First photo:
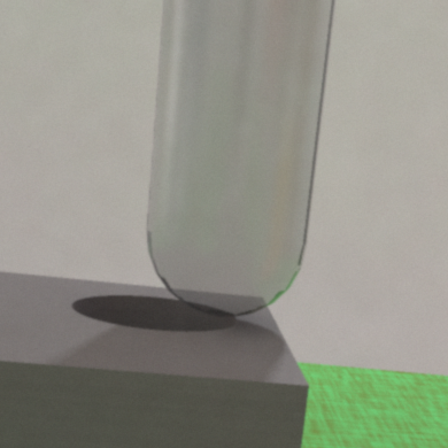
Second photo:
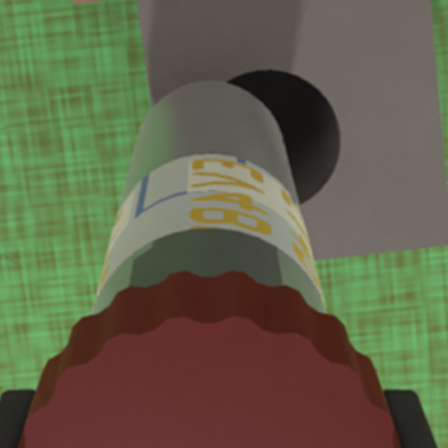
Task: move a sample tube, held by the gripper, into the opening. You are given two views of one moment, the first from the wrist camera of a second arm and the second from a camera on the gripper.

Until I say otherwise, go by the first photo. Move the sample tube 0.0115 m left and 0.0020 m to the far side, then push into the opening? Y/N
Yes. It's already straight, so go ahead.
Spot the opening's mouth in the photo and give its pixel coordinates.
(155, 312)
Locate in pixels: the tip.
(220, 313)
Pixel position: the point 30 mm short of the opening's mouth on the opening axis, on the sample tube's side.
(169, 143)
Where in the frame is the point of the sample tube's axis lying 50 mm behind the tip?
(248, 21)
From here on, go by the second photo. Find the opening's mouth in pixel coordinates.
(267, 142)
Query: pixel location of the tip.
(209, 138)
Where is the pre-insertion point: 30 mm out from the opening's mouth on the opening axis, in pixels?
(275, 183)
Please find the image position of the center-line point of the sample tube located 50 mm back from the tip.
(209, 213)
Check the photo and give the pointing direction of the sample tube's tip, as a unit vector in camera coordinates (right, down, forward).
[0.00, -0.19, 0.98]
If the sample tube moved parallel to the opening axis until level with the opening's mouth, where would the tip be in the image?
(209, 136)
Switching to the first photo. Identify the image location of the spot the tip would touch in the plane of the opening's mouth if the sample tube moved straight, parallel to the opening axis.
(219, 321)
